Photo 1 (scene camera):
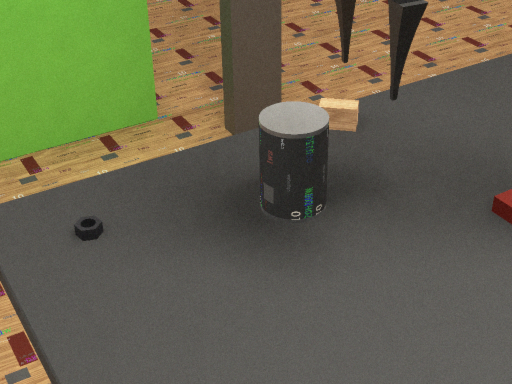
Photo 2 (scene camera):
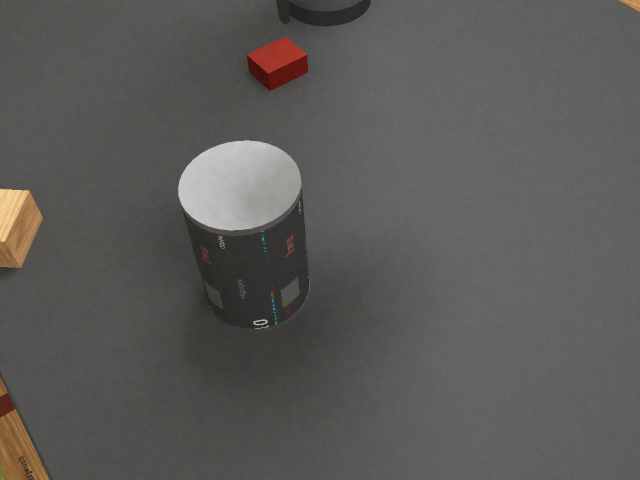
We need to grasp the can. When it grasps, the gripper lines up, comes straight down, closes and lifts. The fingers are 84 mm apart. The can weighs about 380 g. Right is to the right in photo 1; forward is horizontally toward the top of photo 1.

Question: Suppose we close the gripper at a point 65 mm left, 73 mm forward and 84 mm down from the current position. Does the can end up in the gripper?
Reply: Yes
